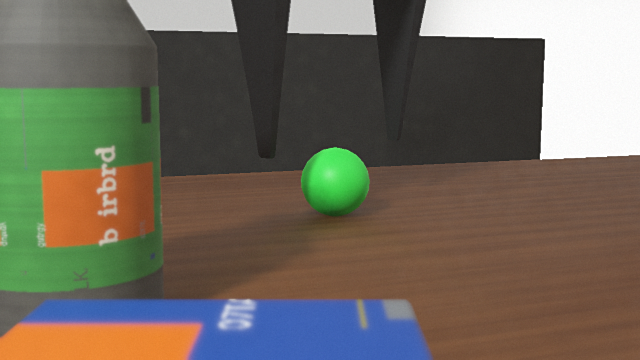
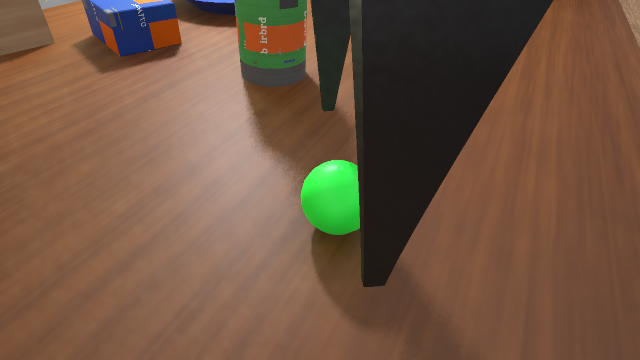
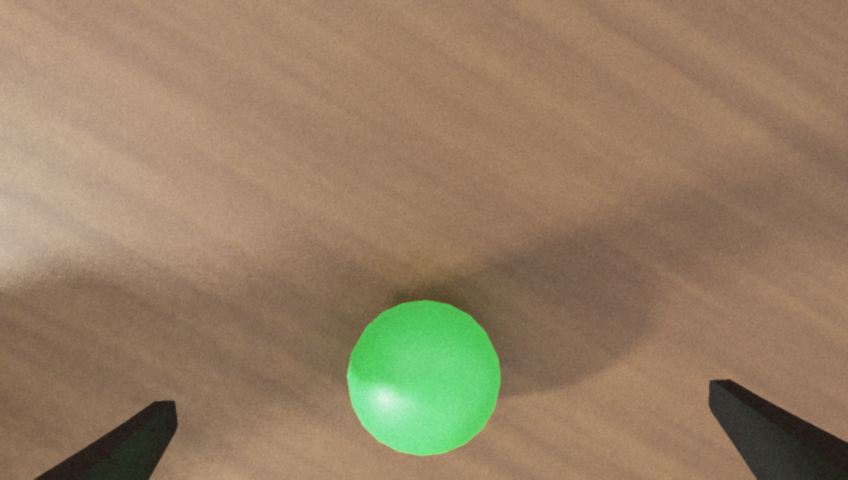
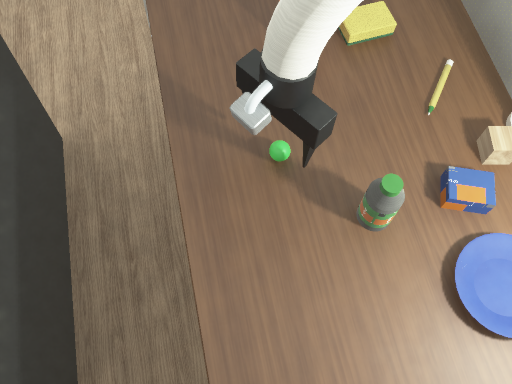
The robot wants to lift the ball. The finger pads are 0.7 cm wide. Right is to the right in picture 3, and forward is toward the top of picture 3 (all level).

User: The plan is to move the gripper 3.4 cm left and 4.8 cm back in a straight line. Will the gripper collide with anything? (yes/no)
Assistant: no
